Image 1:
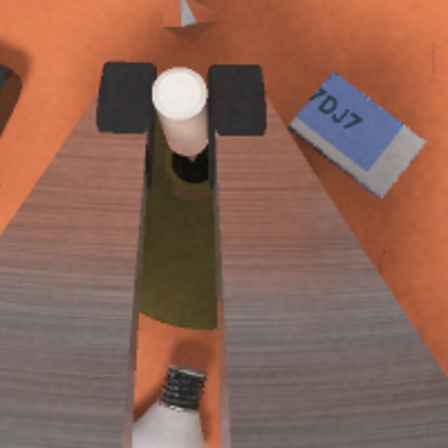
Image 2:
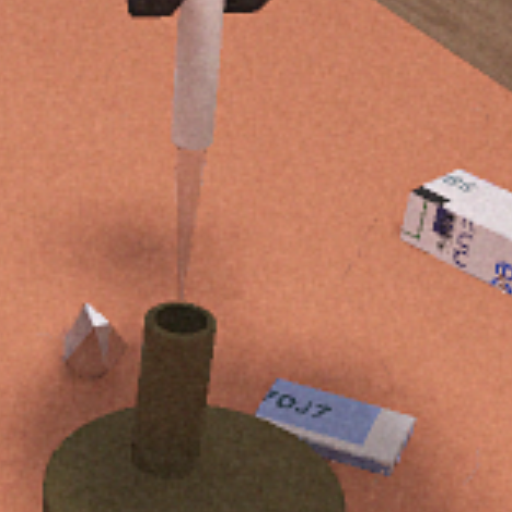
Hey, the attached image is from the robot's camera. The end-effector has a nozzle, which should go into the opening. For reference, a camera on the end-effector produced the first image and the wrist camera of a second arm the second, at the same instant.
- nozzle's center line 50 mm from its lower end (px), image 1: (185, 124)
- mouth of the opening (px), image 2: (180, 319)
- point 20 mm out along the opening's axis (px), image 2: (190, 237)
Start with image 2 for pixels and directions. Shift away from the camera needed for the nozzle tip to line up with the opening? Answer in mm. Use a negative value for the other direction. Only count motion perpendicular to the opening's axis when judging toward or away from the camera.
0.3
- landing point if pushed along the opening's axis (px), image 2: (178, 320)
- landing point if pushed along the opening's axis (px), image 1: (192, 161)
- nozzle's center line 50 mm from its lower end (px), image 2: (196, 74)
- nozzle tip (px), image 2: (180, 298)
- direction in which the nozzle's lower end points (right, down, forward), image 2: [-0.02, 0.78, 0.63]
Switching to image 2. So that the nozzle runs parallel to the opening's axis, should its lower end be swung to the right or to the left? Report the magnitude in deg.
left, 2°
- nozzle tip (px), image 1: (192, 158)
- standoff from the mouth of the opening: 5.4 mm
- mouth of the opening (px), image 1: (195, 161)
